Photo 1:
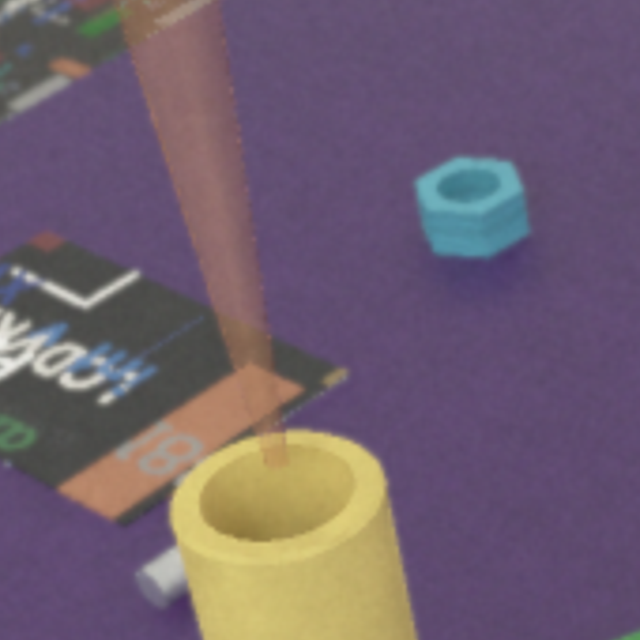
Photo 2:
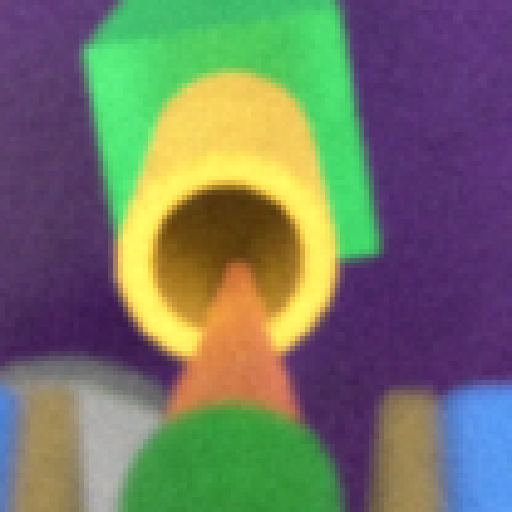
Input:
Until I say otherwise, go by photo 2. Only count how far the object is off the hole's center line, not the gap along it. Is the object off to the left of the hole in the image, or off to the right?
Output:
It's off to the right.
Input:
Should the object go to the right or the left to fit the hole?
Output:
It should go to the left.
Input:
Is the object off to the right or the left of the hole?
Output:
It's off to the right.
